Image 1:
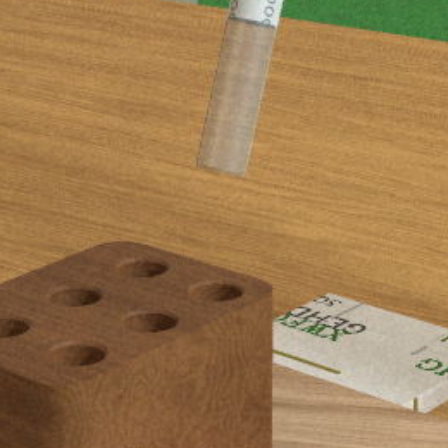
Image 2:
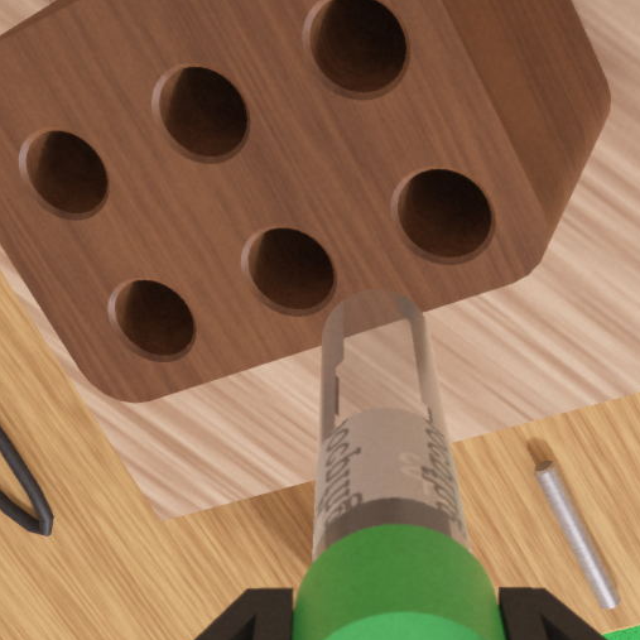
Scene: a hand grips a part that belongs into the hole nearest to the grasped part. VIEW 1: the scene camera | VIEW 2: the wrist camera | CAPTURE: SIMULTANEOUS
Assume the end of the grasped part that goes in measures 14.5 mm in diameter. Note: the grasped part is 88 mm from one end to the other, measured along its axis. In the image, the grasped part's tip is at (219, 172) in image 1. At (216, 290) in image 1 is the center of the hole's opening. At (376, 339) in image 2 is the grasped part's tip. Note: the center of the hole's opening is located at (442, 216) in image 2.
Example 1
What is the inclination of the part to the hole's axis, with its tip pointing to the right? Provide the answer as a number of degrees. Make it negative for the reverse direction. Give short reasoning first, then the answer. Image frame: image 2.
Tip at (376, 339)
50 mm back along its center line: (387, 498)
If it were straight, that would be at (232, 573)
The difference has a component of 147.8 px to the right
At about 9.36 px/mm, that's 147.8 / 9.36 = 15.8 mm
Its tail end leans asin(15.8 / 50) = 18° that way, so its tip points to the left
=> -18
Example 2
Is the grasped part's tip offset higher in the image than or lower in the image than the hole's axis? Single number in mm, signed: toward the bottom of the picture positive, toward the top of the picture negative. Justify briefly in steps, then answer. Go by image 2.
Tip at (376, 339), hole at (442, 216)
Gap along the axis ≈ 36.4 mm
Pushed straight in, it lands at (447, 222)
Its miss has a component of 5.7 px toward the bottom of the picture
Scale that way ≈ 5.84 px/mm
Offset = 5.7 / 5.84 = 1.0 mm
=> 1.0
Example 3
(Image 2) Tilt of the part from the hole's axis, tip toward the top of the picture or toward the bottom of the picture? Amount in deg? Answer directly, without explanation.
12° down
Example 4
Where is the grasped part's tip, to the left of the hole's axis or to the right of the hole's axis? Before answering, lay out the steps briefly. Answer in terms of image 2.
Tip at (376, 339), hole at (442, 216)
Gap along the axis ≈ 36.4 mm
Pushed straight in, it lands at (447, 222)
Its miss has a component of 5.2 px to the right
Scale that way ≈ 6.34 px/mm
Offset = 5.2 / 6.34 = 0.8 mm
=> Right
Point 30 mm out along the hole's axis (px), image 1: (215, 193)
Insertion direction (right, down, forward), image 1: [0.03, 0.94, 0.34]
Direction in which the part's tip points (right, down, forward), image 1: [-0.21, 0.98, 0.03]
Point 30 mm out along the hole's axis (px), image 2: (384, 309)
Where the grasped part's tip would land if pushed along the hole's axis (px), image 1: (220, 291)
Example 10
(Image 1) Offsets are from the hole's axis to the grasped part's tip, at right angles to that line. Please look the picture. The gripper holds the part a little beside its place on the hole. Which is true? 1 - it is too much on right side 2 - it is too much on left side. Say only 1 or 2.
1
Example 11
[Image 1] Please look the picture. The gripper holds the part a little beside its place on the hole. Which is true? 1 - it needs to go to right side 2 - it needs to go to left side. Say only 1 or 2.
2
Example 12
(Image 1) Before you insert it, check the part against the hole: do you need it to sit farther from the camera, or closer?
Farther
